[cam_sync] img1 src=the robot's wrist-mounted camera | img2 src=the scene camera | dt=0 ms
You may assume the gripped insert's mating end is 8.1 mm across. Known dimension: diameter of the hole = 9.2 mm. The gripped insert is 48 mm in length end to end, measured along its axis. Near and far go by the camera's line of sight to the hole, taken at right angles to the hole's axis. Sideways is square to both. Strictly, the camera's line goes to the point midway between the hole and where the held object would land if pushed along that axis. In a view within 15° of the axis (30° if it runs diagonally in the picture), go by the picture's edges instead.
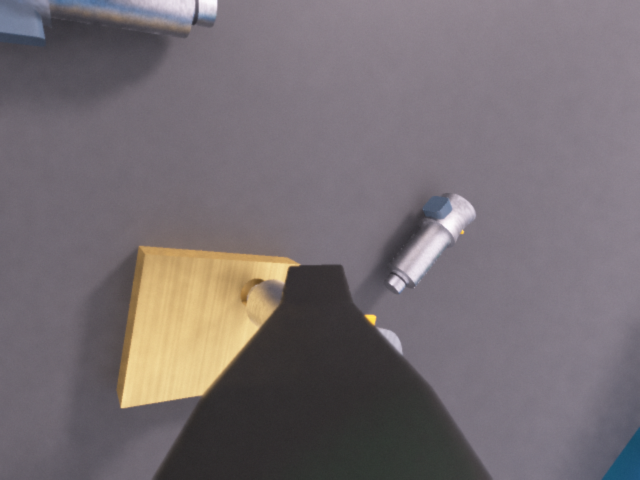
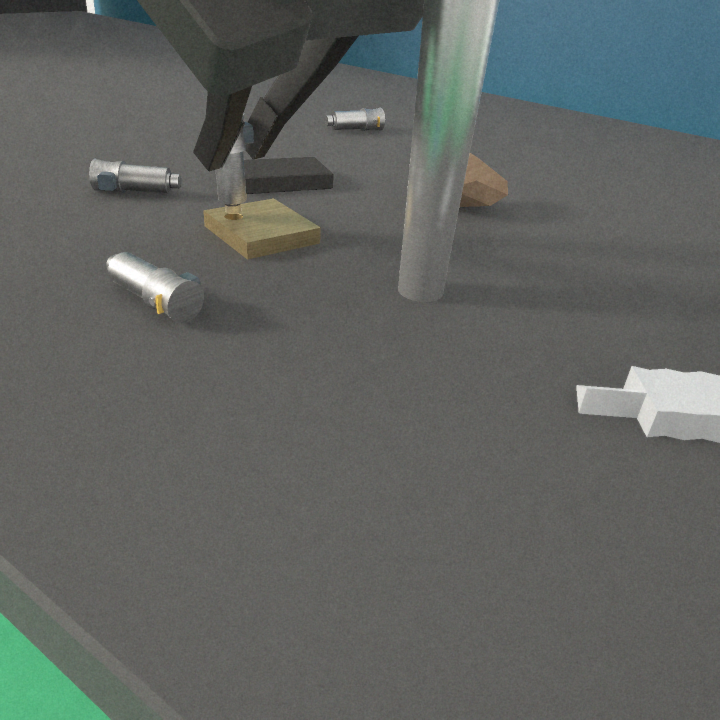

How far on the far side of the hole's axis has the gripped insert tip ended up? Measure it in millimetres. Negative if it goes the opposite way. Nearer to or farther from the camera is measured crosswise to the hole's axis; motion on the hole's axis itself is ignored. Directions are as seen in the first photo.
0.0
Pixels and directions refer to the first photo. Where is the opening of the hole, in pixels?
(255, 293)
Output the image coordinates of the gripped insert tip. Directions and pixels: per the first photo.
(259, 296)
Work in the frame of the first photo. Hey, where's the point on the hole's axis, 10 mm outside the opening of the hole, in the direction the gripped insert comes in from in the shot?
(270, 305)
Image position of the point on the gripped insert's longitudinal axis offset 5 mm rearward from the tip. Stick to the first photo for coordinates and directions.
(267, 301)
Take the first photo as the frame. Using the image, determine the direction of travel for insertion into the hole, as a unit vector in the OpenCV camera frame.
[-0.57, -0.23, 0.79]
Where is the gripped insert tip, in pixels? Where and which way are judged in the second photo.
(233, 211)
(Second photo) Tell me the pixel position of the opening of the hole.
(233, 216)
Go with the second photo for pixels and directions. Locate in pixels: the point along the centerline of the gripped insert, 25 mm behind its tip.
(229, 162)
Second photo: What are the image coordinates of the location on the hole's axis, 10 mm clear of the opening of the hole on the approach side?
(232, 197)
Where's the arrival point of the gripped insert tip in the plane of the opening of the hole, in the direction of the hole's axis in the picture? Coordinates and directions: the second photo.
(233, 216)
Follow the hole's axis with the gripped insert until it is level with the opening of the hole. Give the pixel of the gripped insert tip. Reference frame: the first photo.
(255, 293)
